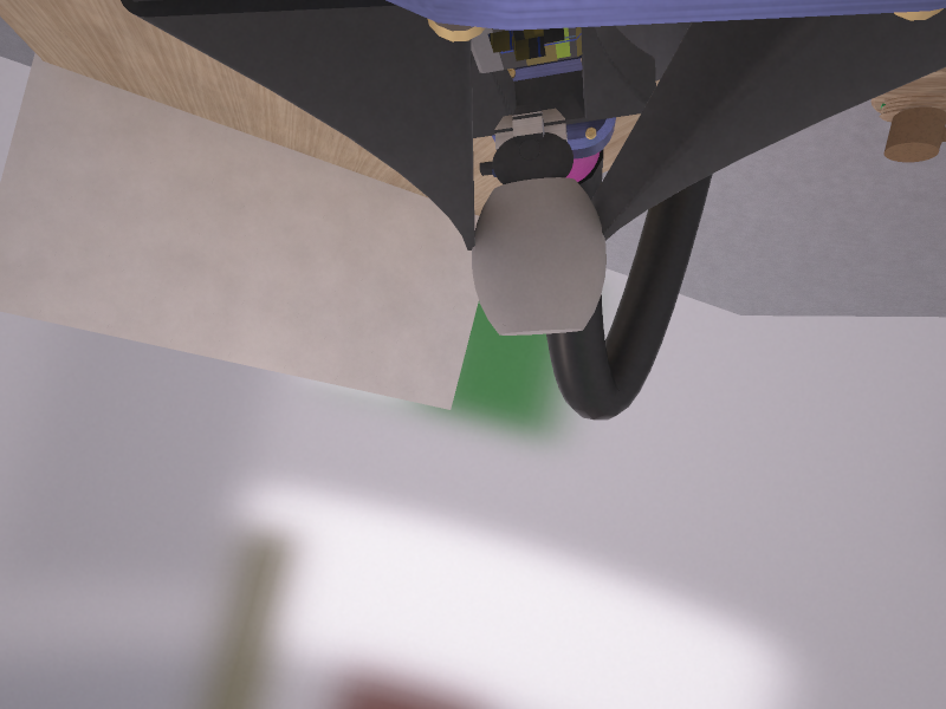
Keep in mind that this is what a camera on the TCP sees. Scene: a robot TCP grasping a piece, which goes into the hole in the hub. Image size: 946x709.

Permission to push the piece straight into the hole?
No. Shift the piece 3 mm nearer to the camera. Then push it straight in.

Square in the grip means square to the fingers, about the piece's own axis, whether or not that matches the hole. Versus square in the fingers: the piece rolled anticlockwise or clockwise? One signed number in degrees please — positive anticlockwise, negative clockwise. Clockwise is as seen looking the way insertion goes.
12

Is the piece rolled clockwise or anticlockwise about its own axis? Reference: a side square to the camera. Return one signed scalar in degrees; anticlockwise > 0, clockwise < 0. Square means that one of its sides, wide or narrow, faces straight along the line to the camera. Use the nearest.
6

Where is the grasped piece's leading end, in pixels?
(530, 117)

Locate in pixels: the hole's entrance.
(526, 37)

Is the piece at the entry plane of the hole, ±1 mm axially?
no

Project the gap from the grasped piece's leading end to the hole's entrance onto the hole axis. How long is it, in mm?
20 mm

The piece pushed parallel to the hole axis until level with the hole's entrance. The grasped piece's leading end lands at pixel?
(527, 44)

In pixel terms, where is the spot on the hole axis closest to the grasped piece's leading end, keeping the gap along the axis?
(530, 111)
